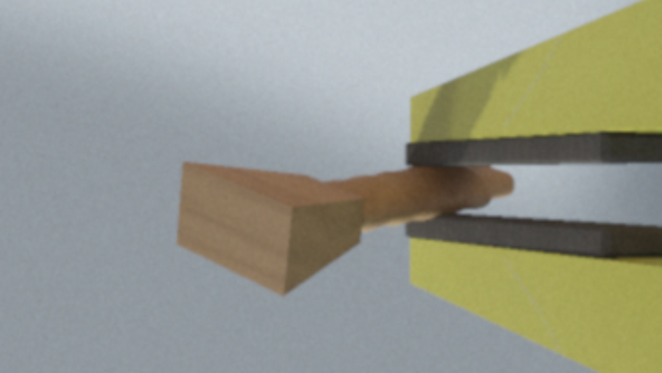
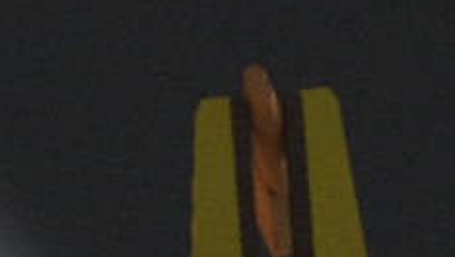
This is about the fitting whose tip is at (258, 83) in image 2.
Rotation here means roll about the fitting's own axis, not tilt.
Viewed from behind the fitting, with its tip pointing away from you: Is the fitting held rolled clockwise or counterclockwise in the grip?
clockwise
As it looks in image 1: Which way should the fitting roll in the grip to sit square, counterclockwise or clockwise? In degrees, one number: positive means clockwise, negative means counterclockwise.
-15
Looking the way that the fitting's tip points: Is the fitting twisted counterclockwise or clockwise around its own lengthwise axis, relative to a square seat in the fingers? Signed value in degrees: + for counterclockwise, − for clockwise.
-15
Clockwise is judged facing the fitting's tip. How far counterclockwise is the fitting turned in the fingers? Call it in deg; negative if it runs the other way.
15
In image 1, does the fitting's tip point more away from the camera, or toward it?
away
